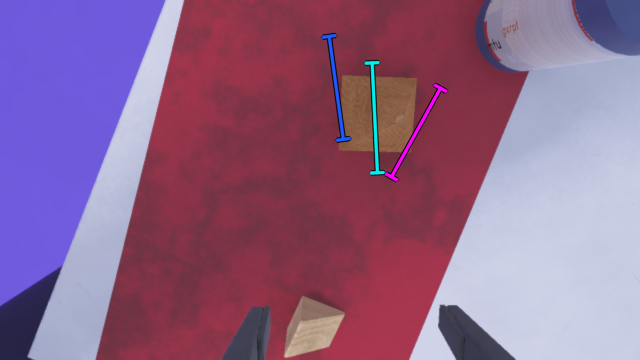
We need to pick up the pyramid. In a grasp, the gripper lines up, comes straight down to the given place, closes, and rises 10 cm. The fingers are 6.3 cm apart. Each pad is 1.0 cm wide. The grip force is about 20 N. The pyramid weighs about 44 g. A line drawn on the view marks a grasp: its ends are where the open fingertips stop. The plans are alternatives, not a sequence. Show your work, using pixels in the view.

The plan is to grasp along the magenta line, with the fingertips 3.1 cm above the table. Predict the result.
Open fingertips: [391, 176] and [440, 88]
Way in: clear.
The fingers overlap it by 0.8 cm from their tips.
They meet a corner or a slope.
That's too steep for friction to hold.
Answer: It slips out as the fingers close.

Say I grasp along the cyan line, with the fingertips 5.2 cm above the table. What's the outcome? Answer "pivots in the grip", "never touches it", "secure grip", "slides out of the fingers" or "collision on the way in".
Open fingertips: [372, 62] and [377, 172]
Way in: clear.
The fingers overlap it by 1.4 cm from their tips.
Width at the pads: 1.7 cm
Once gripped, the pads press on it about 20° from head-on.
Weight: about 44 g
Center of mass: [382, 115], 0.7 cm horizontally from the middle of where it's gripped
The pads can hold that.
Answer: secure grip
